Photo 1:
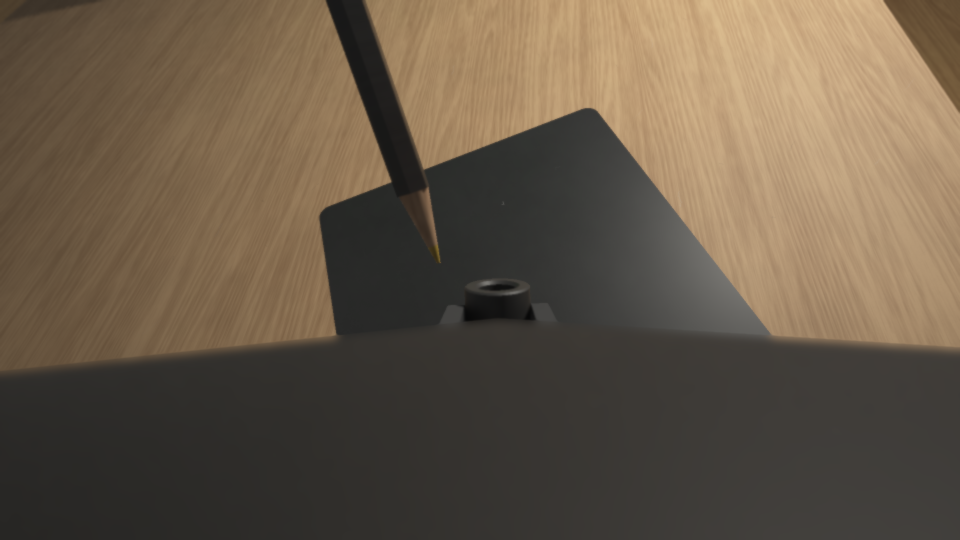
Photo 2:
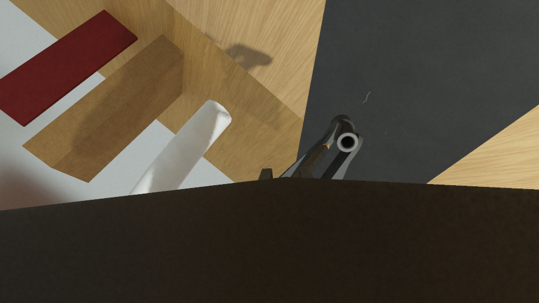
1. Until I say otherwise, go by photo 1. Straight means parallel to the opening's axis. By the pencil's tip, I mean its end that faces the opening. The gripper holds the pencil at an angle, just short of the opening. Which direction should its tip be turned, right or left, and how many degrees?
Left, 16 degrees
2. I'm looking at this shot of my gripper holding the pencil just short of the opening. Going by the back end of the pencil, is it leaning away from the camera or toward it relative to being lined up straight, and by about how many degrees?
Toward the camera, 3°
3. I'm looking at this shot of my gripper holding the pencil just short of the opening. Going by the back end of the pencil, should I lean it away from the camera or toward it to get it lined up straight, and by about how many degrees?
Away from the camera, 3°
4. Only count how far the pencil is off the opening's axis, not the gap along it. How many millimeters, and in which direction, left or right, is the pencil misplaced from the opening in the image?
12.9 mm, left
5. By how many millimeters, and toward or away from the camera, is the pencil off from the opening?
4.3 mm toward the camera.
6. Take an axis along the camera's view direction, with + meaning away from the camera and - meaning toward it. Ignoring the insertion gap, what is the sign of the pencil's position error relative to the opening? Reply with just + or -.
-
